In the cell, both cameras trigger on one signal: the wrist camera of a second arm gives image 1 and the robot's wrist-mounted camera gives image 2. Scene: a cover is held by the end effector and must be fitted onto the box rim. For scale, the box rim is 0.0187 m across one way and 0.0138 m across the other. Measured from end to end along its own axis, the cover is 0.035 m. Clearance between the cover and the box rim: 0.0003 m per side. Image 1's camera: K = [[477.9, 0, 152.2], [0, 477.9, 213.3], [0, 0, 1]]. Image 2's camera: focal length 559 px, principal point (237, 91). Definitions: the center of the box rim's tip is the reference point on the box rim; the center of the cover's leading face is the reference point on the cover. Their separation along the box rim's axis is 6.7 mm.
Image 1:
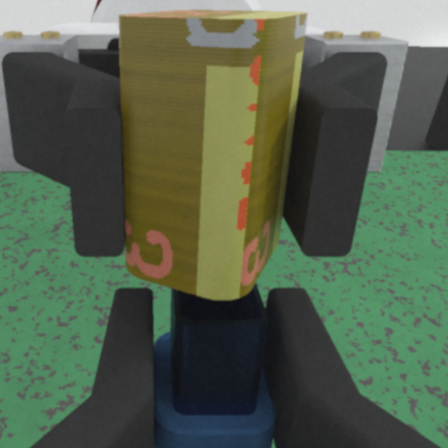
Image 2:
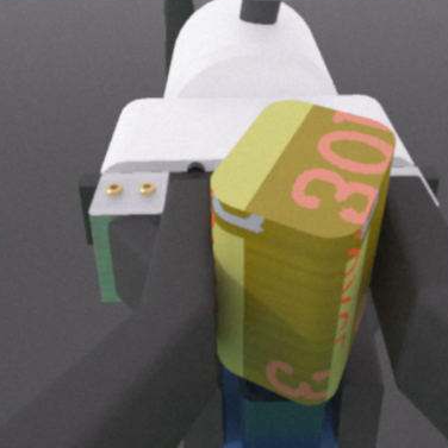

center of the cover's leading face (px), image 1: (205, 251)
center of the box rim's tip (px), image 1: (215, 288)
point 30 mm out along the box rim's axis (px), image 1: (227, 103)
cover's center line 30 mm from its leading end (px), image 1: (216, 51)
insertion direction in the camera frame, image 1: [0.00, 0.90, 0.43]
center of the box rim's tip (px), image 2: (280, 345)
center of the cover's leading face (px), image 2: (294, 322)
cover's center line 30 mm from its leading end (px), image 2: (305, 184)
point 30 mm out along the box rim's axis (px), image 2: (288, 218)
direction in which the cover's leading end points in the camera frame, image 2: [0.00, 0.84, 0.55]
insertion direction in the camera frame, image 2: [0.00, 0.84, 0.54]
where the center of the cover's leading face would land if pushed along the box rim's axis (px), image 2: (292, 346)
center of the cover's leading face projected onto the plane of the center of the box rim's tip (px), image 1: (203, 287)
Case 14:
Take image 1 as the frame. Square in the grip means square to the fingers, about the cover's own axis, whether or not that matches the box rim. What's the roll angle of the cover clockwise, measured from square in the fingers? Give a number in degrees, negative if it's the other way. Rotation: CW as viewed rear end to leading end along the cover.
27
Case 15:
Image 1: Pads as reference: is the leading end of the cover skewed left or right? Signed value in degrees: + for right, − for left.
0
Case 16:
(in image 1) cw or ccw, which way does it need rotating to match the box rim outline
ccw
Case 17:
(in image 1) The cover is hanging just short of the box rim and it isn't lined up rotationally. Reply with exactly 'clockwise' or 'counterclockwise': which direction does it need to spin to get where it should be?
counterclockwise
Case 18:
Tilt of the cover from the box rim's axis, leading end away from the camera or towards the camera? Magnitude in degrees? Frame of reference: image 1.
0°
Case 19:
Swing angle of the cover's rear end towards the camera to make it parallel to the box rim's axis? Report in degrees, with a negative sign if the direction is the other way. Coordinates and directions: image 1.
0
